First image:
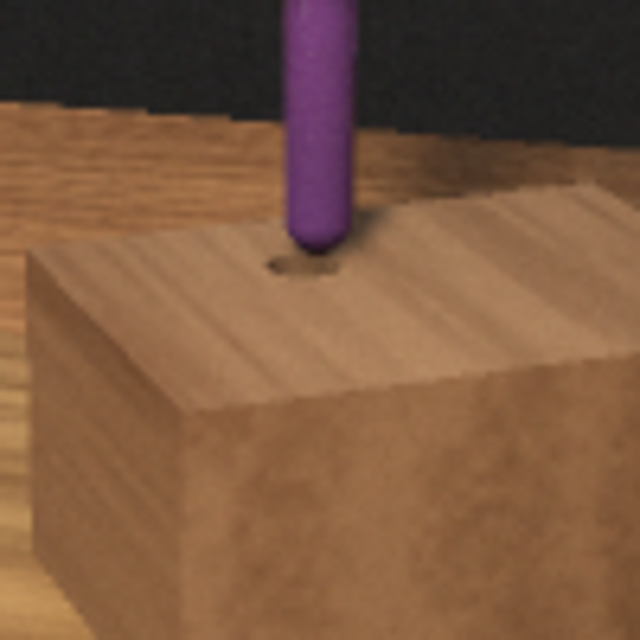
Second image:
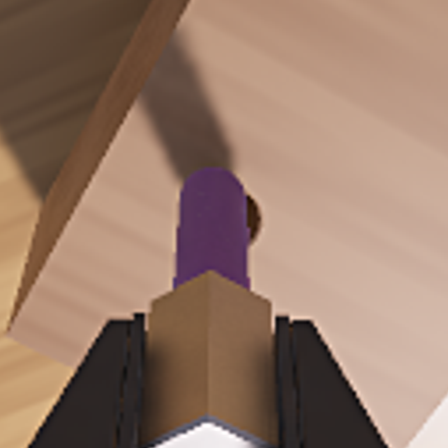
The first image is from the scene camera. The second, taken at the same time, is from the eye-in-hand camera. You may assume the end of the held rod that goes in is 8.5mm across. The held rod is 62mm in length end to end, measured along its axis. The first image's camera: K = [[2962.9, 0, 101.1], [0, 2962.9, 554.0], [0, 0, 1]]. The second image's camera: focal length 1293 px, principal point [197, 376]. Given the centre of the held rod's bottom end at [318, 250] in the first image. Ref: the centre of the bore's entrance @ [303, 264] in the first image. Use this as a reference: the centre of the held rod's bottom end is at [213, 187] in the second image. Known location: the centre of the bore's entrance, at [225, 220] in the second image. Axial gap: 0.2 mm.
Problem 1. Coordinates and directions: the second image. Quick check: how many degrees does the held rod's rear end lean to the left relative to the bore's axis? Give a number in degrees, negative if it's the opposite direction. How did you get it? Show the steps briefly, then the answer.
Tip at [213, 187]
50 mm back along its center line: [209, 406]
If it were straight, that would be at [210, 403]
The difference has a component of 1.3 px to the left
At about 10.48 px/mm, that's 1.3 / 10.48 = 0.1 mm
Its rear end leans asin(0.1 / 50) = 0° that way
Answer: 0

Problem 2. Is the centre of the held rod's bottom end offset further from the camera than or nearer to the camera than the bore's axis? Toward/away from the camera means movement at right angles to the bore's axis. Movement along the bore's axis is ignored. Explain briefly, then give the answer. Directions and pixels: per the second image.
The second image: tip at [213, 187], bore at [225, 220]
The first image: tip at [318, 250], bore at [303, 264]
Let g be the gap along the axis, d the offset away from the second image's camera, and s the offset to the right in the second image
s ≈ -1.6 mm
In the second image it looks -4.3 mm out along the axis: 0.43 g + 0.9 d + 0.01 s = -4.3
In the first image it looks 1.7 mm out along the axis: 0.95 g - 0.26 d - 0.2 s = 1.7
Solving: g = 0.1 mm, d = -4.8 mm
Answer: nearer

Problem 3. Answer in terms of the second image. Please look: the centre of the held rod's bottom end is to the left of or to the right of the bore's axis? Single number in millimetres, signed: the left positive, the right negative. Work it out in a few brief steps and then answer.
Tip at [213, 187], bore at [225, 220]
Gap along the axis ≈ 0.2 mm
Pushed straight in, it lands at [213, 186]
Its miss has a component of 12.4 px to the left
Scale that way ≈ 7.74 px/mm
Offset = 12.4 / 7.74 = 1.6 mm
Answer: +1.6
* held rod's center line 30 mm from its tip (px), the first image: [321, 10]
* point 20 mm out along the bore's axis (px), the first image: [307, 104]
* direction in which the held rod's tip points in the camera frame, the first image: [0.02, 0.91, 0.42]
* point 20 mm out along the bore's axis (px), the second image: [226, 294]
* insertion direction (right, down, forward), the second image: [0.01, -0.53, 0.85]
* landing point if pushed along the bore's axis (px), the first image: [318, 252]
